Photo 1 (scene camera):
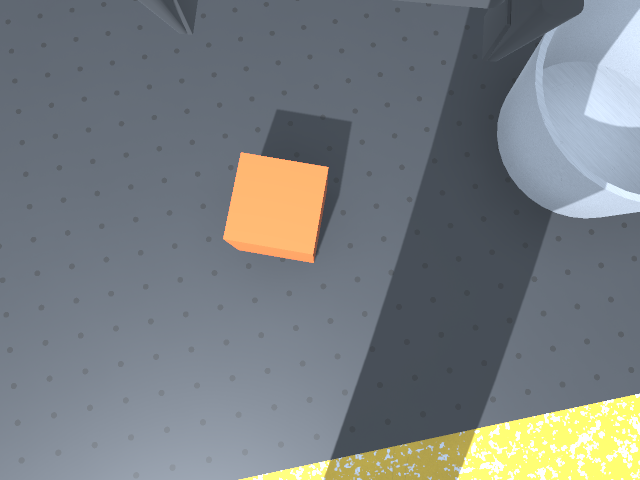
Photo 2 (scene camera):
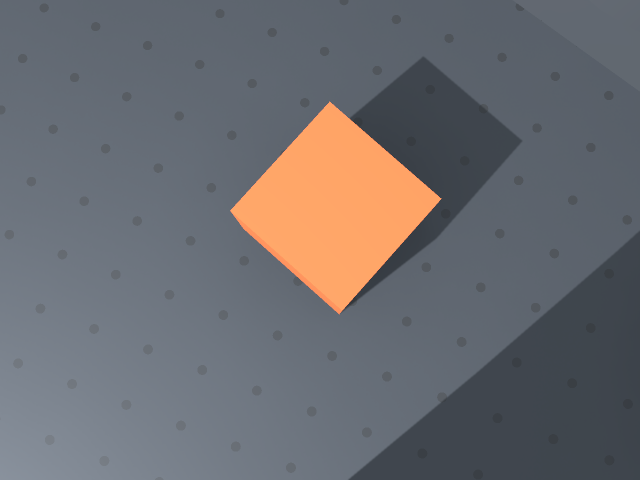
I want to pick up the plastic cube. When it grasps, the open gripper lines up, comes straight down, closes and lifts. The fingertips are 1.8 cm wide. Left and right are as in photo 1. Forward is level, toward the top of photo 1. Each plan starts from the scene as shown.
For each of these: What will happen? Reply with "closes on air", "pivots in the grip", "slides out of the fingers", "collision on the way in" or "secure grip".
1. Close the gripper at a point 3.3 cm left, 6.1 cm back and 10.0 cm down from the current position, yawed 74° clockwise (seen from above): secure grip
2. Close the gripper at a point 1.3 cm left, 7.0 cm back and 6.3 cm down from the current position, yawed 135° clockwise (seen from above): closes on air
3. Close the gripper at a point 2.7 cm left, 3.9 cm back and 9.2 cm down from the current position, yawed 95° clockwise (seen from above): secure grip
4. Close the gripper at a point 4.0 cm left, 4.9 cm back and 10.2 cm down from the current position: secure grip
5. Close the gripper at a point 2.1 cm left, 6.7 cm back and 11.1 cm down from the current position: secure grip
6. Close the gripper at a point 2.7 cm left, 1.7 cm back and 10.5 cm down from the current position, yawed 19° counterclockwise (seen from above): slides out of the fingers
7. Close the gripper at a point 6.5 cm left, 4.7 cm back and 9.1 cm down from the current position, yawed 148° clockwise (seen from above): collision on the way in
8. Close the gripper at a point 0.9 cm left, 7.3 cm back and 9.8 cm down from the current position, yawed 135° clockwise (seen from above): slides out of the fingers
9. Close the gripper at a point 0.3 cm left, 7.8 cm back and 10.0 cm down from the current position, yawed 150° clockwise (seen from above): slides out of the fingers
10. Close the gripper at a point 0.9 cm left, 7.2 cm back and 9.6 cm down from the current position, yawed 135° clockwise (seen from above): slides out of the fingers
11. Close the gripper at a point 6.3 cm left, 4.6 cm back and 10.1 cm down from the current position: collision on the way in
